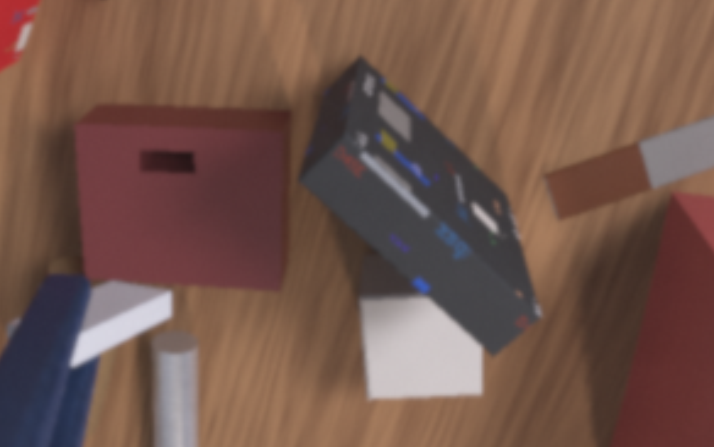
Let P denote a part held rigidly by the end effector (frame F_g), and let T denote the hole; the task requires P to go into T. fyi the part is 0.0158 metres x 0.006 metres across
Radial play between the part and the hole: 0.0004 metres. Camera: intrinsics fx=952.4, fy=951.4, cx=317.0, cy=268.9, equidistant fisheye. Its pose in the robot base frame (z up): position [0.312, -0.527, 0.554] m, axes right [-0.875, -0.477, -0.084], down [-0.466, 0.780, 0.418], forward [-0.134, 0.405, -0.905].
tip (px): (141, 298)
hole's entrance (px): (167, 161)
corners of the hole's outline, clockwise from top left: (139, 149), (194, 151), (195, 174), (139, 171)
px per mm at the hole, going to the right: 3.3
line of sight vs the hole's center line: 23 deg
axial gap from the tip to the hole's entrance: 63.1 mm
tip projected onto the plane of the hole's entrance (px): (195, 202)
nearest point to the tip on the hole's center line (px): (104, 248)
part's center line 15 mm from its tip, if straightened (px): (124, 328)
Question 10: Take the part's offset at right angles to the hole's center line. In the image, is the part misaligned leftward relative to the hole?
No
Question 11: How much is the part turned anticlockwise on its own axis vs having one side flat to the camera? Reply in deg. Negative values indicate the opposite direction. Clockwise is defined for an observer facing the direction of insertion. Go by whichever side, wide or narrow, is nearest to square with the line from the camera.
-30
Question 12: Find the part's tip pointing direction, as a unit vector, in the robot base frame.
[-0.32, 0.06, -0.94]
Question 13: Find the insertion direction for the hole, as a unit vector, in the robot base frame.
[0.00, 0.00, -1.00]
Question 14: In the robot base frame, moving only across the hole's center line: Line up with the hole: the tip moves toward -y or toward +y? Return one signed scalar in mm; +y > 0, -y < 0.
-7.1
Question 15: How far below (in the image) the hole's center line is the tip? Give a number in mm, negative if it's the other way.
+12.4
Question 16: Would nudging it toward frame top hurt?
No
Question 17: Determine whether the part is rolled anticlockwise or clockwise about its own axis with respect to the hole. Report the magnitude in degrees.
0 deg
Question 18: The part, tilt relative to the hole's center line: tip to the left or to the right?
right
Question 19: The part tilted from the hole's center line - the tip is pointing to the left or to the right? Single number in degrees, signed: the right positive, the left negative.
+15
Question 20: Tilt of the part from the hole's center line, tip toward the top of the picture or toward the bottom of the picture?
down
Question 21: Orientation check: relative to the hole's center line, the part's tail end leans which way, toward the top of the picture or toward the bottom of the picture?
up
